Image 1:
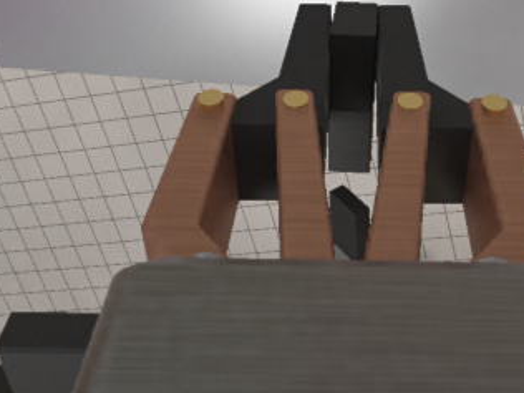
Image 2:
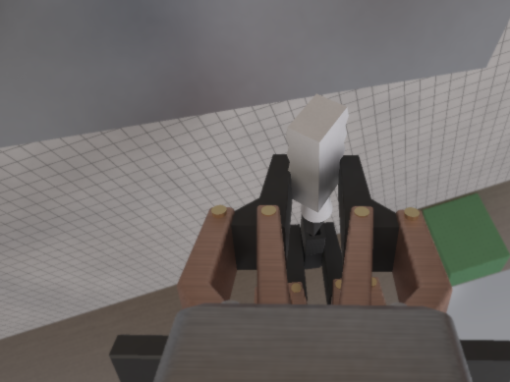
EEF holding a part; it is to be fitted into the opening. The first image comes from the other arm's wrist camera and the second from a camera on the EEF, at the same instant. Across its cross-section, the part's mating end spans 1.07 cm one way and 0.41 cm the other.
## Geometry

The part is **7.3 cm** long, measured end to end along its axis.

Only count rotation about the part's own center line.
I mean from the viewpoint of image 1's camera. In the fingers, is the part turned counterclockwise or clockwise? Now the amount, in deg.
31 degrees counterclockwise
